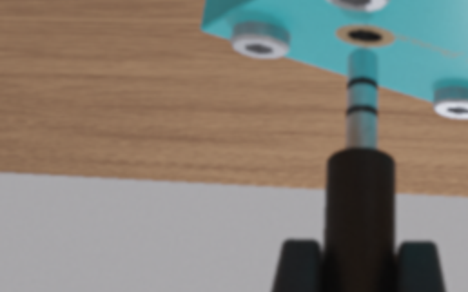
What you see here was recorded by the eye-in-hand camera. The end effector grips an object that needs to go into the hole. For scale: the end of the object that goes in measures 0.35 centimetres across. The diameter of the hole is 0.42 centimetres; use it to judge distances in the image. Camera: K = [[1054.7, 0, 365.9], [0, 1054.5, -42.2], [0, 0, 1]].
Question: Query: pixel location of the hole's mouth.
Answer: [365, 35]
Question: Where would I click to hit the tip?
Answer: [363, 54]
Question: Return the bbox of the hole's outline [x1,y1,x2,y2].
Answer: [347, 28, 383, 42]
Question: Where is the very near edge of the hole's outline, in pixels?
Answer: [365, 29]
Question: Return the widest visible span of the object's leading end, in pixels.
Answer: 21 px
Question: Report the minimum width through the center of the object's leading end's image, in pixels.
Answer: 12 px
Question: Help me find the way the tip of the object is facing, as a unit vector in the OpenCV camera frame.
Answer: [0.01, -0.77, 0.64]
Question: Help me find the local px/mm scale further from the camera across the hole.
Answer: 3.1
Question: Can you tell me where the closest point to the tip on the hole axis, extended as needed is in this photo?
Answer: [362, 56]
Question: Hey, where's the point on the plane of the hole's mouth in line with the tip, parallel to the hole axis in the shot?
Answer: [365, 33]
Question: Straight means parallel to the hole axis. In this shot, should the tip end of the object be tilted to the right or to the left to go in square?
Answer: It should be tilted to the right.
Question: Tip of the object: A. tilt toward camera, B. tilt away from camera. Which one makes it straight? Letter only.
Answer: A
